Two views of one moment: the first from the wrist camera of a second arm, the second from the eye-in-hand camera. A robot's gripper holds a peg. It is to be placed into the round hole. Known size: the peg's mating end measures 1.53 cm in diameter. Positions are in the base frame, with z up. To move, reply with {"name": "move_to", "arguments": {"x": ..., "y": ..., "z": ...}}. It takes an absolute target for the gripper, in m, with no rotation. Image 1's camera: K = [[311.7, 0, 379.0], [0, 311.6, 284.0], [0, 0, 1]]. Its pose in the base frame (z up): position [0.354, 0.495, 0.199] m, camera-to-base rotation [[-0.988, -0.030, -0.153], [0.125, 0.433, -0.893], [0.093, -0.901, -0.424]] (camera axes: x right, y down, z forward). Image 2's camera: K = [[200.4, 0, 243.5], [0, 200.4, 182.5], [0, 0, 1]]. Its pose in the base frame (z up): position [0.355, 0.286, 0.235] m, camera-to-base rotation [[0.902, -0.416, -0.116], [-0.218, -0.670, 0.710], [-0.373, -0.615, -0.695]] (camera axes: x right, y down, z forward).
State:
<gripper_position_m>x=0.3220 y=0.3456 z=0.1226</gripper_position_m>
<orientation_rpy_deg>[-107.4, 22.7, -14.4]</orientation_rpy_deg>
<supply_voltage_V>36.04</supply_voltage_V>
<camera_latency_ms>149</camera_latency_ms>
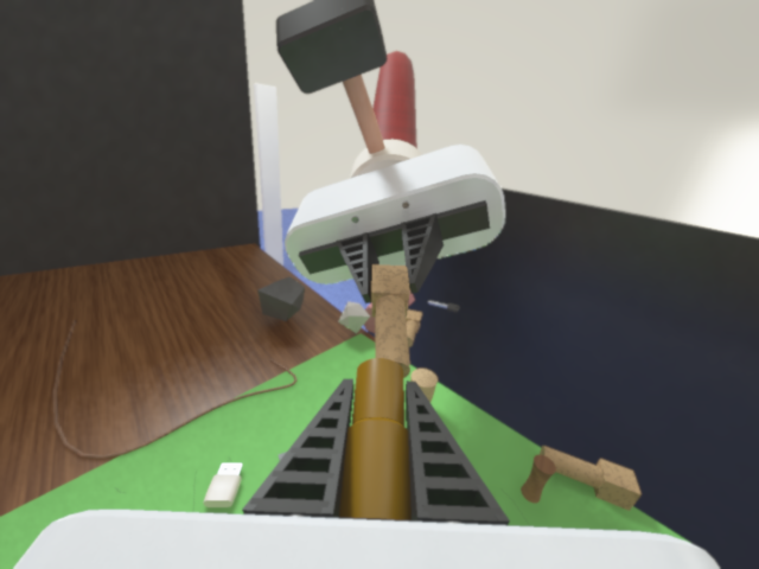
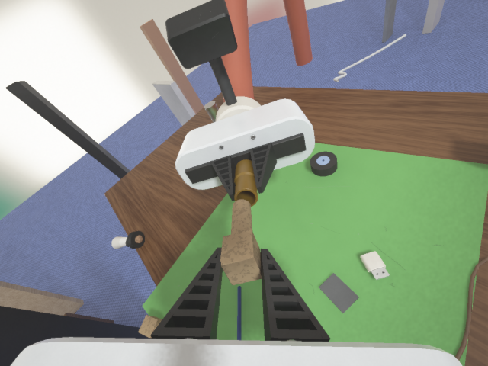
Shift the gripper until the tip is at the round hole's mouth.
{"name": "move_to", "arguments": {"x": 0.3283, "y": 0.3491, "z": 0.1258}}
